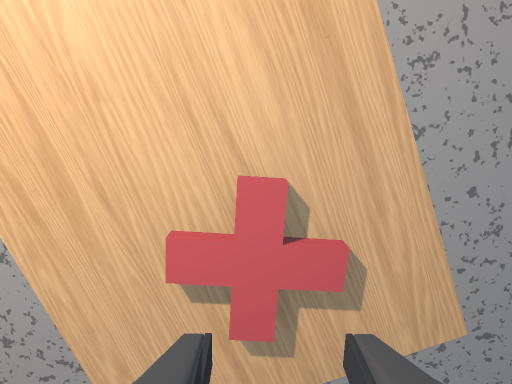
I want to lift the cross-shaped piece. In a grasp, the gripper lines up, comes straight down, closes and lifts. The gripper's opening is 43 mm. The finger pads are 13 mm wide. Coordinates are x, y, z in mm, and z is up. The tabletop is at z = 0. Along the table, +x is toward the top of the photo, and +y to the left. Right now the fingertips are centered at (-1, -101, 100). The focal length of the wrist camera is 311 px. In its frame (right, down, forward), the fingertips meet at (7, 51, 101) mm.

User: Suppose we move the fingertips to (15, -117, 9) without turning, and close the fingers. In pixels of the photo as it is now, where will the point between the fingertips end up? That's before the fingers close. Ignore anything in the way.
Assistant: (291, 218)

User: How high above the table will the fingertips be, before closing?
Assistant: 9 mm

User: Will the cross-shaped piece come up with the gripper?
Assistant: No
